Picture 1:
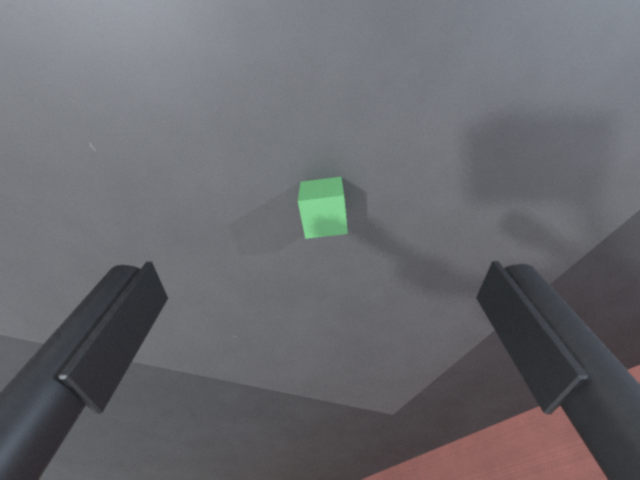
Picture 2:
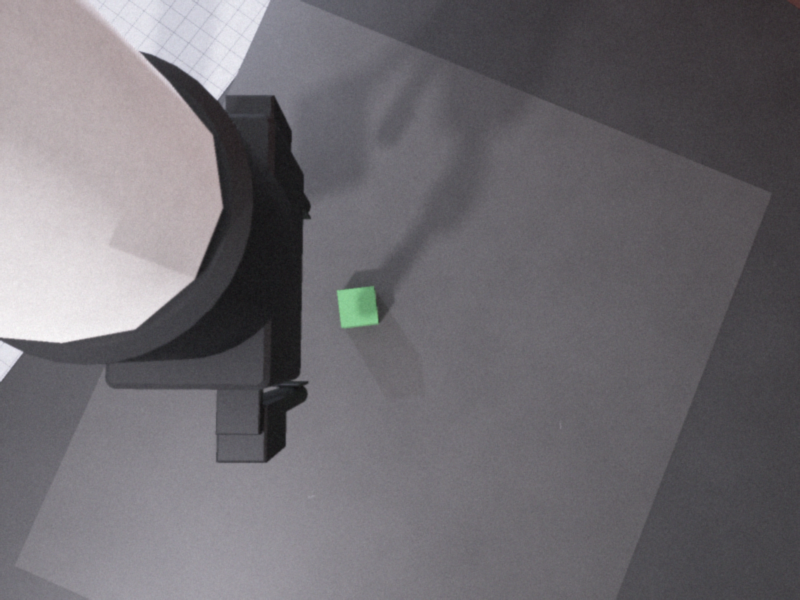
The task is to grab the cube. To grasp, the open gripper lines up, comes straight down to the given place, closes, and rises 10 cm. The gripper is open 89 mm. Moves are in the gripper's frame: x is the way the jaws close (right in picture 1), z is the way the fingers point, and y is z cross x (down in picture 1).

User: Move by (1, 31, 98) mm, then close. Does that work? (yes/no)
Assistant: yes

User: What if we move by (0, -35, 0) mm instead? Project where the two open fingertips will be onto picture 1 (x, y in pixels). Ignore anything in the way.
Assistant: (106, 156) and (537, 154)

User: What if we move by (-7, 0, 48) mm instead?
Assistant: (197, 199) and (412, 198)
